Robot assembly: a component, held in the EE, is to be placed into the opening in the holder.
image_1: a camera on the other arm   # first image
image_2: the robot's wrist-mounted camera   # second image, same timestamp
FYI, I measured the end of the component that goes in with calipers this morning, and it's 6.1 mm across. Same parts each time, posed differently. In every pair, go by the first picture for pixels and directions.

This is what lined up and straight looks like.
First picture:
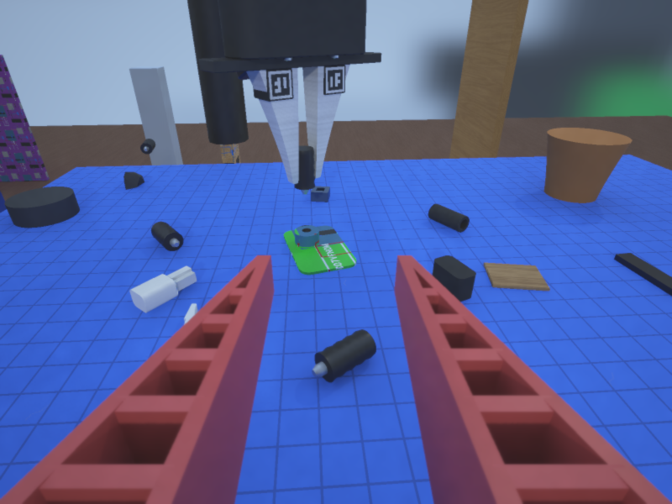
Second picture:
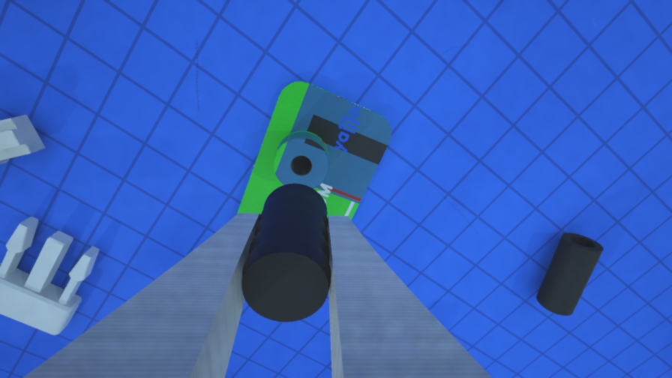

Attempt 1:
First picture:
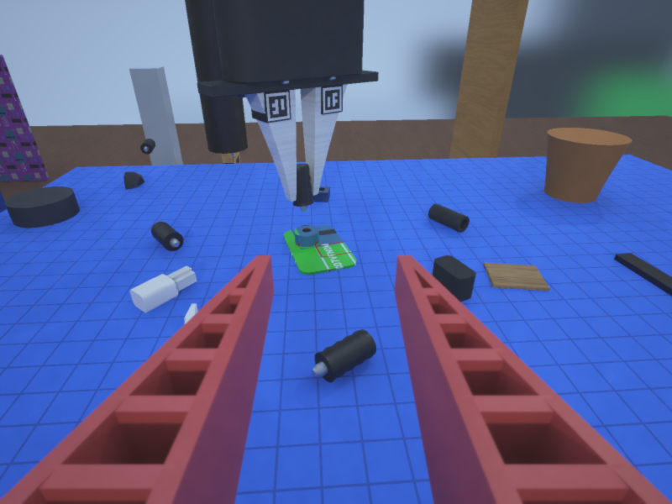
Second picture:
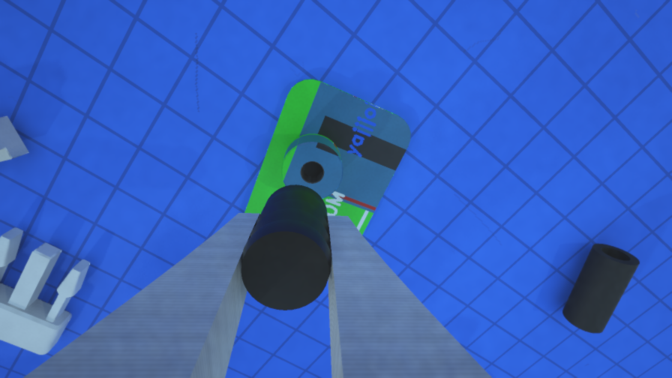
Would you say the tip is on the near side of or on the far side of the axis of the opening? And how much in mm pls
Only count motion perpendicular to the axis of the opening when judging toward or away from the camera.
4.7 mm to the near side
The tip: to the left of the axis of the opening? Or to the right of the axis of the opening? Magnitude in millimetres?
1.2 mm left
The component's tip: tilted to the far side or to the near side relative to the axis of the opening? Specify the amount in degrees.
6° to the near side
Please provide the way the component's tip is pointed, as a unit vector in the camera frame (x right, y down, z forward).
[0.09, 0.92, 0.39]
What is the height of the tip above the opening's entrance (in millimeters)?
18.2
